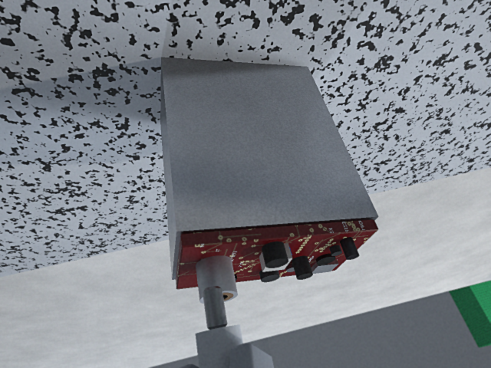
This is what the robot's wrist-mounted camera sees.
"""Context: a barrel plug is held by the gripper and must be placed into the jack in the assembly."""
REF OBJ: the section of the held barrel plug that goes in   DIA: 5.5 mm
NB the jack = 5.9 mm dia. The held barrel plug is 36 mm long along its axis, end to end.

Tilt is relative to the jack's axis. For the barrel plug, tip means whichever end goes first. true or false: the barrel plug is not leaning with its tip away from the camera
true
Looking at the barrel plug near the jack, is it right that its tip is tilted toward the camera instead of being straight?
Yes
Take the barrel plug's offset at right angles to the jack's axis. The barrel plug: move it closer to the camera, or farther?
Farther
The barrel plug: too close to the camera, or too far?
Too close
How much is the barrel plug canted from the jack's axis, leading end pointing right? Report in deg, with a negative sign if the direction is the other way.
0
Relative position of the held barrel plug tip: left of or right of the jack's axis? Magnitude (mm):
1.6 mm left
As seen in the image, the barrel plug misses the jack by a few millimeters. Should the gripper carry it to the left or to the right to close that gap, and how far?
To the right, 1.6 mm
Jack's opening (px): (218,297)
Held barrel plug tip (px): (211,287)
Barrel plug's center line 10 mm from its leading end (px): (217,325)
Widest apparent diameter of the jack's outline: 18 px
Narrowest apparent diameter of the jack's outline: 5 px
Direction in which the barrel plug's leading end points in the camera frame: [-0.19, -0.89, 0.42]
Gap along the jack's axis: 2.0 mm
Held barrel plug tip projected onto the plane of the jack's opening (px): (210,280)
